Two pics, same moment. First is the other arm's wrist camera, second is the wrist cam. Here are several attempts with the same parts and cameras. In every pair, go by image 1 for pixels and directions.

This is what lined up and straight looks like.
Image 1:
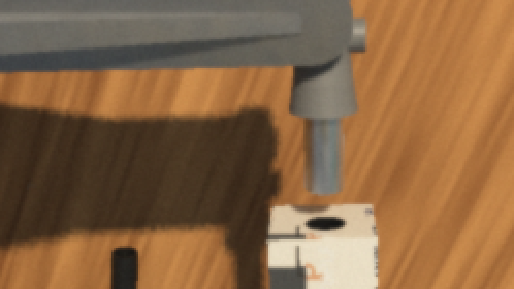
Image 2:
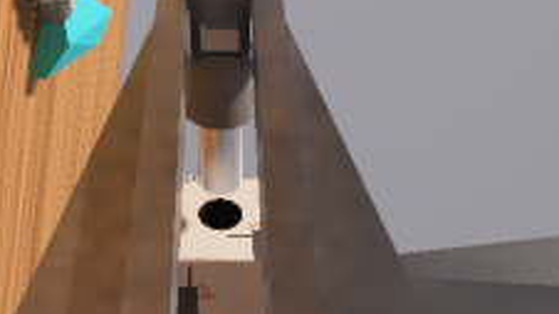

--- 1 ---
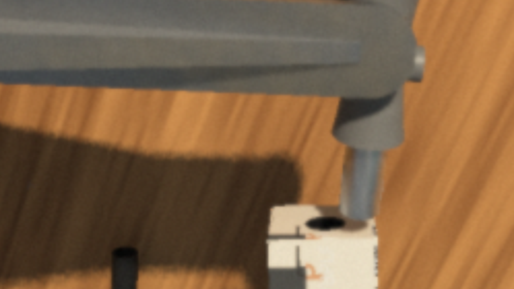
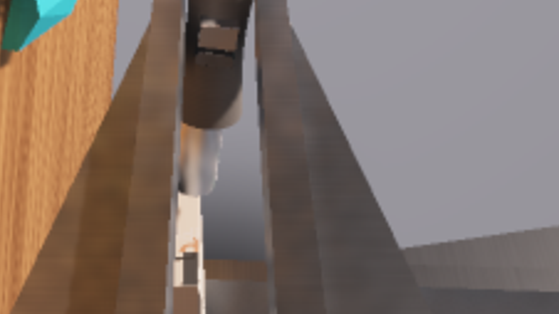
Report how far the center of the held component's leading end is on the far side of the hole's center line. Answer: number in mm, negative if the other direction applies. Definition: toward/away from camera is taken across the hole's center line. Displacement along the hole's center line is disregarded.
-6.2
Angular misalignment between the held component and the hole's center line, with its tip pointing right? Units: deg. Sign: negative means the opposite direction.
-6
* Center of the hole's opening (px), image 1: (325, 223)
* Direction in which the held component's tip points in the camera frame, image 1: [-0.08, 0.91, 0.41]

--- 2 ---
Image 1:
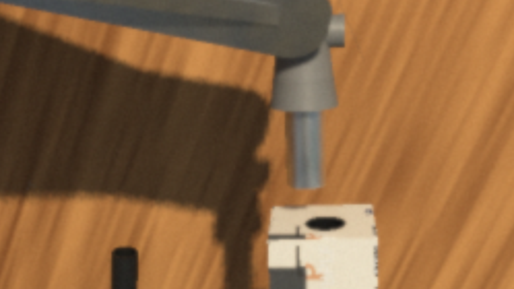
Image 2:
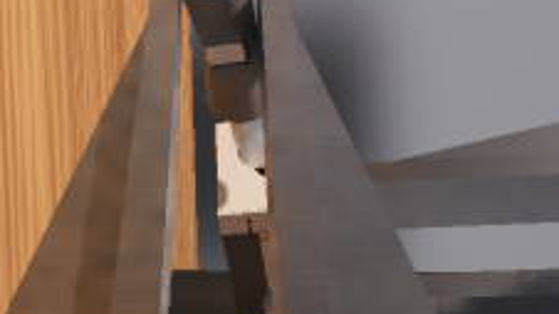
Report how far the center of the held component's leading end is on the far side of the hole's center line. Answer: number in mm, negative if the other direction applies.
1.9
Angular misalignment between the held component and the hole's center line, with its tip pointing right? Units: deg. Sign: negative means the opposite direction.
0
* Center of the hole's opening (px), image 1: (325, 223)
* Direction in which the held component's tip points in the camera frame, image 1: [0.03, 0.98, 0.20]

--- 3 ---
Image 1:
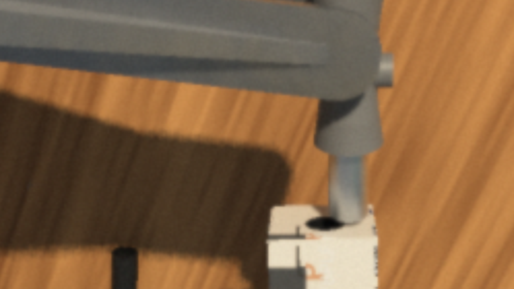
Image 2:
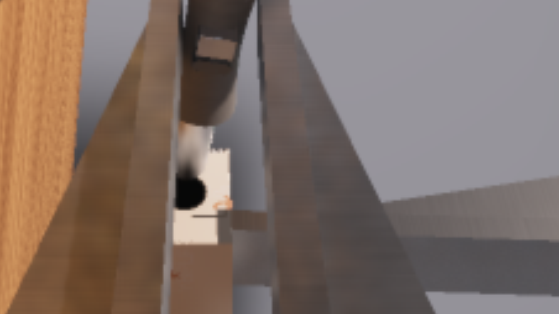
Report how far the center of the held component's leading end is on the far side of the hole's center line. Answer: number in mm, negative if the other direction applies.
0.1
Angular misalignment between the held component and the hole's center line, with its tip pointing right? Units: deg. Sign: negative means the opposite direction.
0
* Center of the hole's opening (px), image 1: (325, 223)
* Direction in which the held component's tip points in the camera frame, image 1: [0.01, 0.91, 0.43]

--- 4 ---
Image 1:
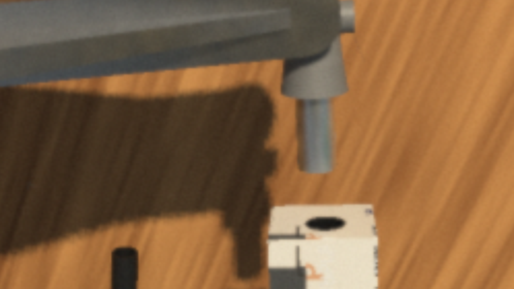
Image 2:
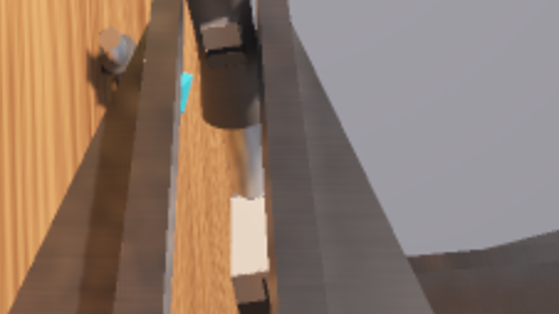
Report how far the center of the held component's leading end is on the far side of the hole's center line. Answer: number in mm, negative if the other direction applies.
4.2
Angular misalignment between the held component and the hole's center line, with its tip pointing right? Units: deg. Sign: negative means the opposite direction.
1
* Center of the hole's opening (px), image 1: (325, 223)
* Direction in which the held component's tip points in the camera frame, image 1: [0.04, 0.96, 0.27]
